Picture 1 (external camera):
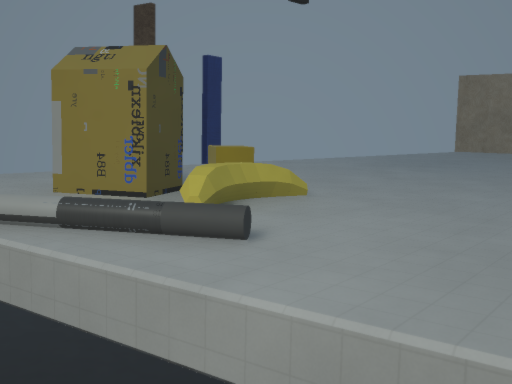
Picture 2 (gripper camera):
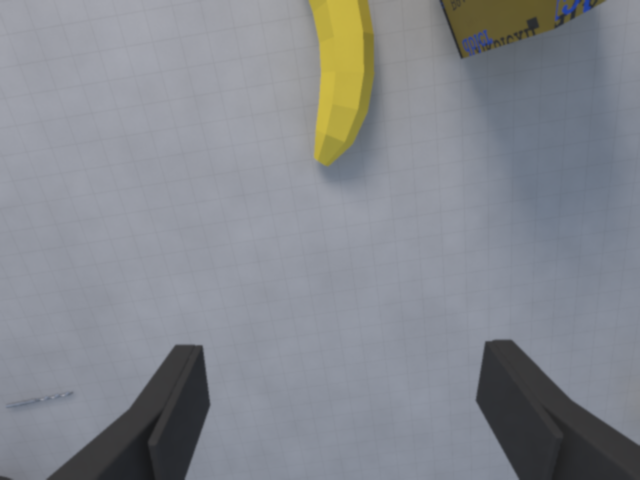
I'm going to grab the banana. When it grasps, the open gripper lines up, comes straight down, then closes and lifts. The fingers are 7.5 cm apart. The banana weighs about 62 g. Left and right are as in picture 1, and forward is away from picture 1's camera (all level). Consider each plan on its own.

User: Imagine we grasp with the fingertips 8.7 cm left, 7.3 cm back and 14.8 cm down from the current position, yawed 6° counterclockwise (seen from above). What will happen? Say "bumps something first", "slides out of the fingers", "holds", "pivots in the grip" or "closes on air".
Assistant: bumps something first

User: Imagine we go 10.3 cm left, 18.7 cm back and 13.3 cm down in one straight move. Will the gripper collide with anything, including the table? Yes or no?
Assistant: No

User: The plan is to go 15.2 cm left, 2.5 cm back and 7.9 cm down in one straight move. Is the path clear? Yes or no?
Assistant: No
